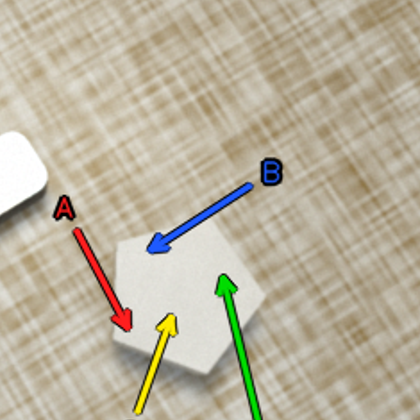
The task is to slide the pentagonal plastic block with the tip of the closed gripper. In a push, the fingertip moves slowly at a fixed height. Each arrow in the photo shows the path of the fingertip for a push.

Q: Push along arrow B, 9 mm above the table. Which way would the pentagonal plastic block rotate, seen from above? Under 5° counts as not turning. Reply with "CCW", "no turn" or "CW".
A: CCW
